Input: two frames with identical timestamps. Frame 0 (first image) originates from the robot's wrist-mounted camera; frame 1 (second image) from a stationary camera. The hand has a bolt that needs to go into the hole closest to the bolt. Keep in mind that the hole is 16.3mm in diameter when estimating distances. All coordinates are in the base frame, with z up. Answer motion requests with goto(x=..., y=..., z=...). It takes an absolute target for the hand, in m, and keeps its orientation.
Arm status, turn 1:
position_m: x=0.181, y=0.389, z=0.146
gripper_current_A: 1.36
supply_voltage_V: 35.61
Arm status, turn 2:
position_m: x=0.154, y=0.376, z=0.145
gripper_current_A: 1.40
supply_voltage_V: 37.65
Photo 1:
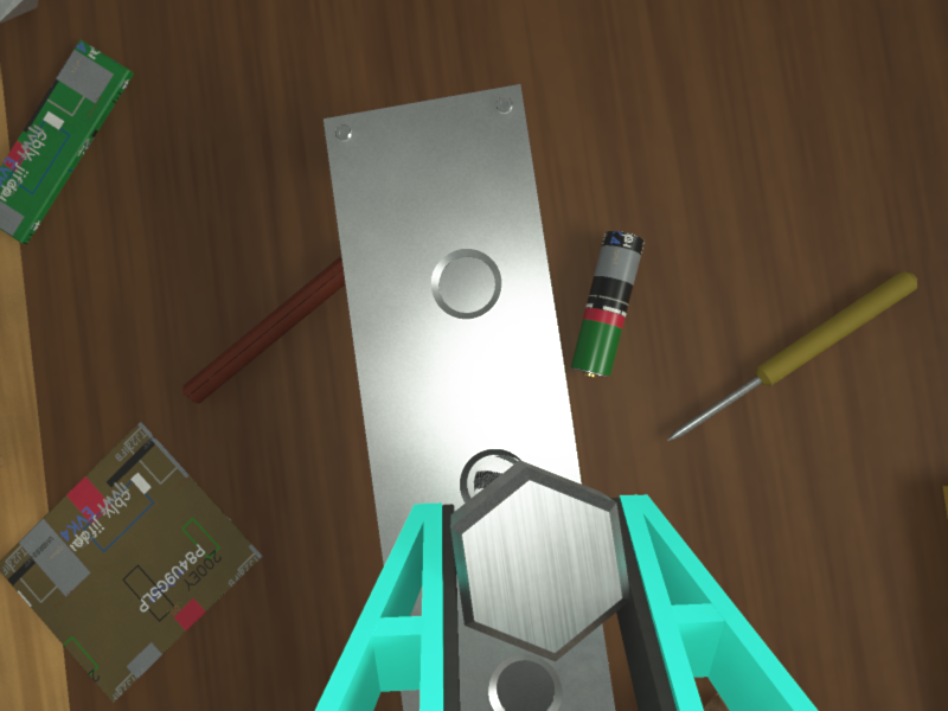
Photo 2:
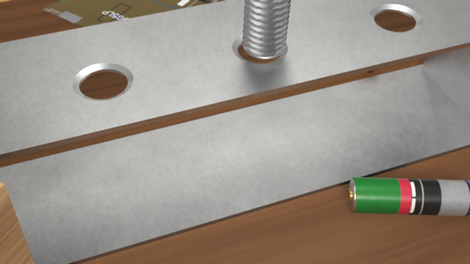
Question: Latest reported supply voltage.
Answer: 37.65 V
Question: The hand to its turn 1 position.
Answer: goto(x=0.181, y=0.389, z=0.146)
